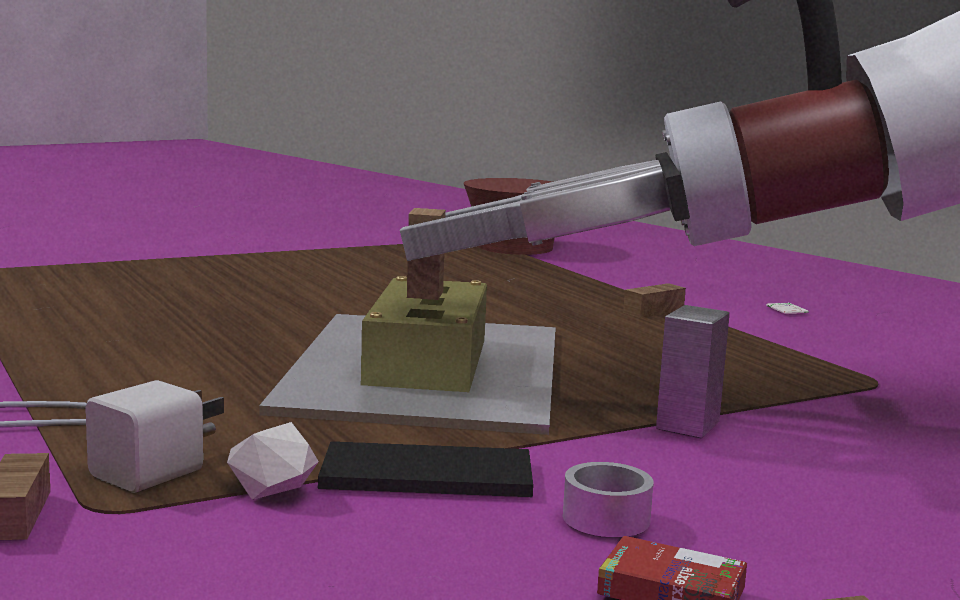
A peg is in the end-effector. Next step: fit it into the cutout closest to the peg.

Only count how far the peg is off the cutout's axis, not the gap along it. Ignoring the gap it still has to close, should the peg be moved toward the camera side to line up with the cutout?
No
